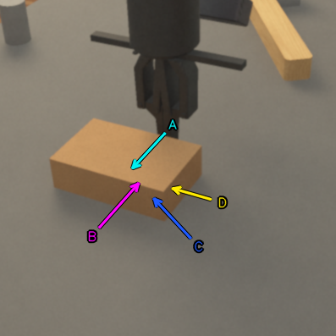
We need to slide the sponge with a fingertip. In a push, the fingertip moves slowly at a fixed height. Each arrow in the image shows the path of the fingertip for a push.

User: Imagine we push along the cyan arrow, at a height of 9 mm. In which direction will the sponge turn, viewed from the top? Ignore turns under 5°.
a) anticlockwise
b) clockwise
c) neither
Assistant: c
